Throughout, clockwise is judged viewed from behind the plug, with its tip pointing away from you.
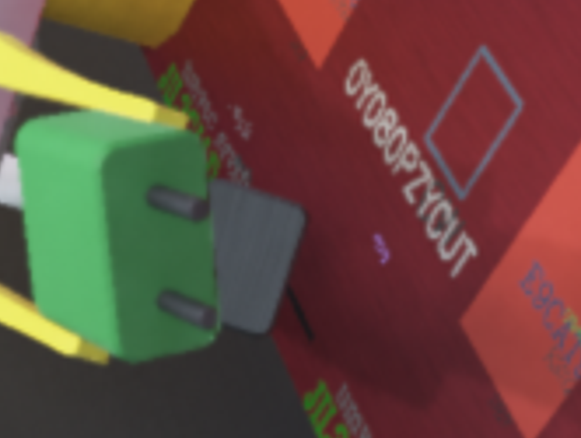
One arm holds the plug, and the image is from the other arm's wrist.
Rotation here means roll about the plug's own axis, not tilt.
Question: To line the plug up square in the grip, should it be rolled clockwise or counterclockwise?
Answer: Counterclockwise

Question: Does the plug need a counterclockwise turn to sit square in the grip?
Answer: Yes
